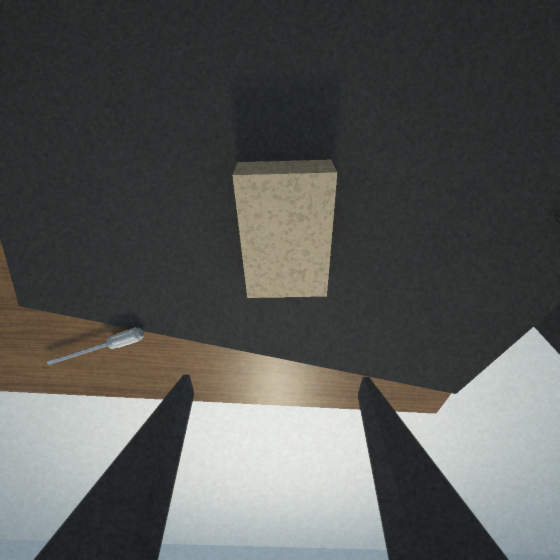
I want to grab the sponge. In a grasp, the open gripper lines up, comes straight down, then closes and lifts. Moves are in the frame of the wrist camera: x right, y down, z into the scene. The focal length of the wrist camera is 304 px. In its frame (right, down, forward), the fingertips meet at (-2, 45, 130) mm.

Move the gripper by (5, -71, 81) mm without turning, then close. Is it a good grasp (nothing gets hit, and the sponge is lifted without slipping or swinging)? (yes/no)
no
